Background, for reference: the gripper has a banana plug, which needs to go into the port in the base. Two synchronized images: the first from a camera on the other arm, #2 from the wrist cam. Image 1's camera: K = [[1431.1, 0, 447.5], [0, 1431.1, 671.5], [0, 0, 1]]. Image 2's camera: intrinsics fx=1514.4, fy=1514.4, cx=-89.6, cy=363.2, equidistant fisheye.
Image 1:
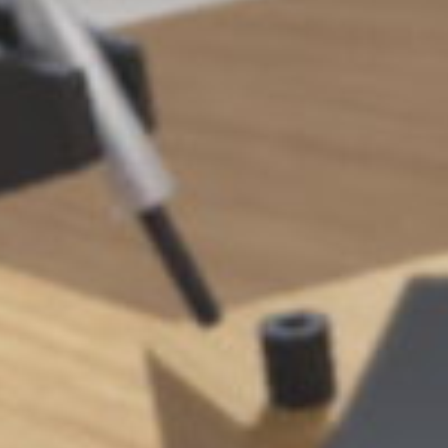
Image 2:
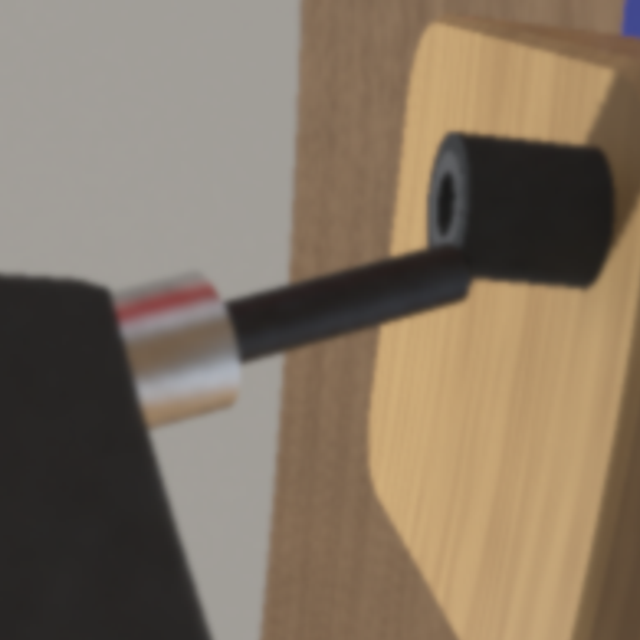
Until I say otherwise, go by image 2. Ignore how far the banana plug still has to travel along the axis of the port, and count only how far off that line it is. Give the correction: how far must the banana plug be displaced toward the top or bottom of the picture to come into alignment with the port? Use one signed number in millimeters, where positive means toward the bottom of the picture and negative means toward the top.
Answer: -4.4 mm
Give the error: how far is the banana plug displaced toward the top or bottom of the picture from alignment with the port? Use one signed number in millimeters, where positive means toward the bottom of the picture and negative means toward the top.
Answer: +4.4 mm
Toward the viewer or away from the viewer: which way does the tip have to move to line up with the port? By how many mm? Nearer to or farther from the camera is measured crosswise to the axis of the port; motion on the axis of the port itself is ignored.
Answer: Away, 10.4 mm
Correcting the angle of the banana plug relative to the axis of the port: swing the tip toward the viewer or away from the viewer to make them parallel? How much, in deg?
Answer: Toward, 14°
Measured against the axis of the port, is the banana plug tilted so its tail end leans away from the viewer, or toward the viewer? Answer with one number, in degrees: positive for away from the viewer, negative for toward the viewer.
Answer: -14
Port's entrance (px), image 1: (293, 323)
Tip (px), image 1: (213, 325)
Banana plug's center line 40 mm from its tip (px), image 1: (54, 40)
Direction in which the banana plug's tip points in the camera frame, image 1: [0.42, 0.78, 0.46]
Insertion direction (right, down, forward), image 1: [0.06, 0.82, 0.57]
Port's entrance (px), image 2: (446, 204)
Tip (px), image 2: (461, 270)
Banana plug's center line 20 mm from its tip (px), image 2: (179, 347)
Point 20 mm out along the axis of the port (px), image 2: (169, 180)
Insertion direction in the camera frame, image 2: [1.00, 0.07, -0.06]
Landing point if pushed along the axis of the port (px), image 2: (486, 272)
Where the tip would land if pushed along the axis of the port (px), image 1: (215, 337)
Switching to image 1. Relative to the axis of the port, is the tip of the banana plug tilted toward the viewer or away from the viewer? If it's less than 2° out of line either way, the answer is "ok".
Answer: Toward
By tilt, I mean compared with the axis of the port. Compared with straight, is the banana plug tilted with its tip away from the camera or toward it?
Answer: It's tilted with its tip toward the camera.
